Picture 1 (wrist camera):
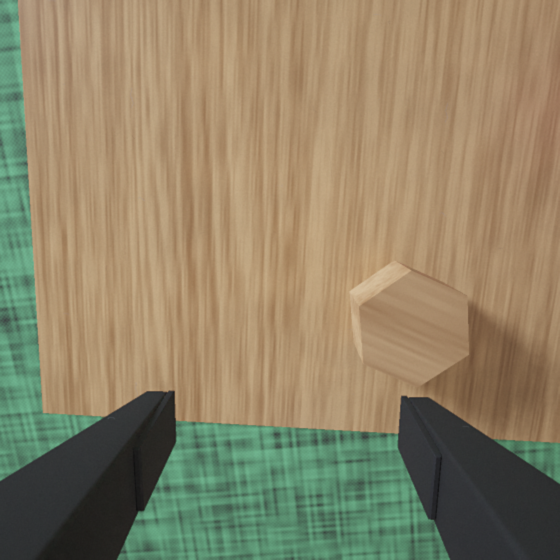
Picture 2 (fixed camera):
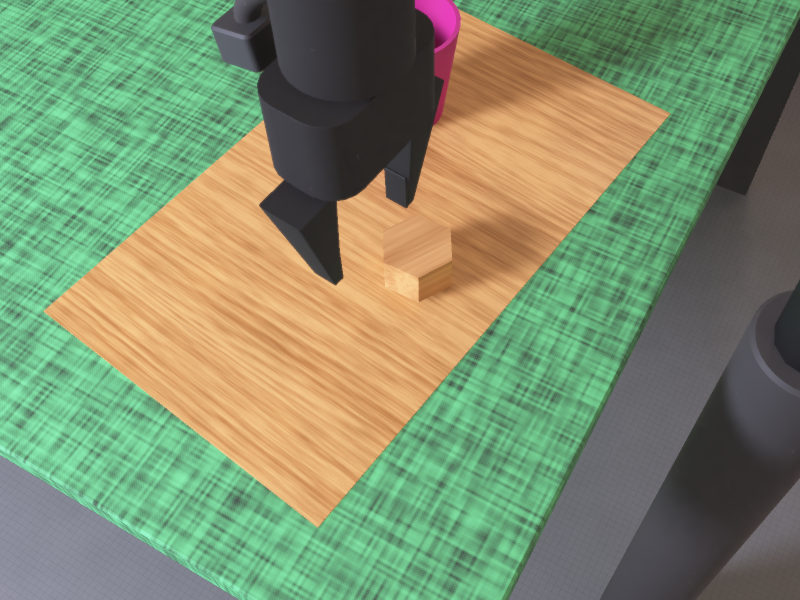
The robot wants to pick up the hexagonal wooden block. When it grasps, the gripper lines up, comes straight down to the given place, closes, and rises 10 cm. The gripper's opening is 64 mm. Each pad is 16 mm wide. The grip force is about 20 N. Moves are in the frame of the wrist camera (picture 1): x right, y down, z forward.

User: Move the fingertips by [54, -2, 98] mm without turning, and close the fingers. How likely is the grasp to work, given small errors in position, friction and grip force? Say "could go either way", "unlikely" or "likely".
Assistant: could go either way

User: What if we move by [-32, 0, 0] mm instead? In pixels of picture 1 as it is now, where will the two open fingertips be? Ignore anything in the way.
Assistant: [66, 415] and [287, 421]

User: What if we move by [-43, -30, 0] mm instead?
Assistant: [28, 310] and [249, 314]

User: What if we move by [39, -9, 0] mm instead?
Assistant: [312, 385] and [536, 389]

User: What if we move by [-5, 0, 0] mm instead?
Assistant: [159, 415] and [381, 421]

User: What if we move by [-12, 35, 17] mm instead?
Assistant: [153, 504] and [348, 509]

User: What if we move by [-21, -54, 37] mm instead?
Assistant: [142, 240] and [313, 243]

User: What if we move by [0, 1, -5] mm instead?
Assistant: [171, 424] and [404, 430]
